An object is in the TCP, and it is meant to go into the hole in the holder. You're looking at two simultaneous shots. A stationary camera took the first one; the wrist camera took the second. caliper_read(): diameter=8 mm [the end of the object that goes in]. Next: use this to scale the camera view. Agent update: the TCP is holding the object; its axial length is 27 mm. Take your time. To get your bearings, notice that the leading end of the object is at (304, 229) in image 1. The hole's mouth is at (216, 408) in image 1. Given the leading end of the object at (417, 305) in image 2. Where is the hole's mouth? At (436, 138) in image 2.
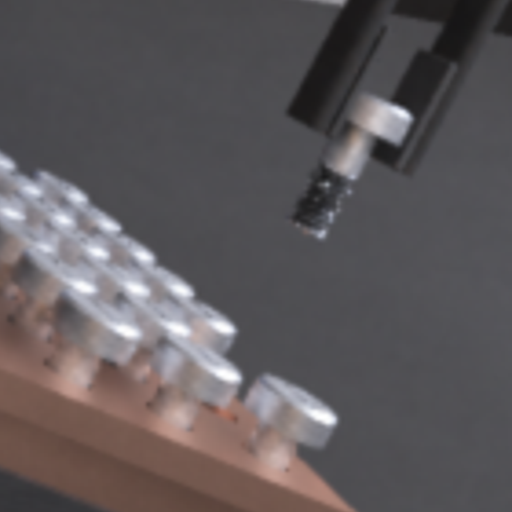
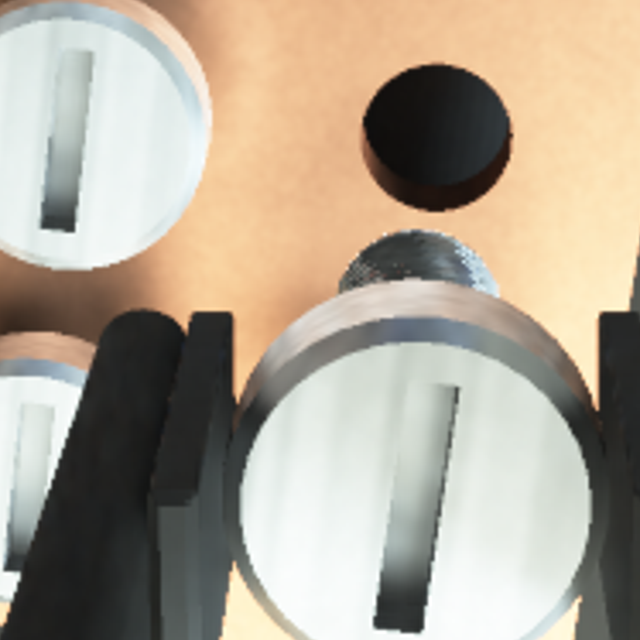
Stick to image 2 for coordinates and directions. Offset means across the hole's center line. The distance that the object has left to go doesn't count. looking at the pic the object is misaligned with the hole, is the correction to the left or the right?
to the right
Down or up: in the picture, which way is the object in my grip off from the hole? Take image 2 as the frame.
up
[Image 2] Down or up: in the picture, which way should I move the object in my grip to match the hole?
down
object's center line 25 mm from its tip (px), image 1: (369, 108)
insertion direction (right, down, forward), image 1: [-0.46, 0.89, 0.08]
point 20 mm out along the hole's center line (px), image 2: (438, 228)
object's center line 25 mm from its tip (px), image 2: (415, 489)
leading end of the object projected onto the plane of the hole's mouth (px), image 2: (417, 125)
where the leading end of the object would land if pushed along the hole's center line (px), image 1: (209, 404)
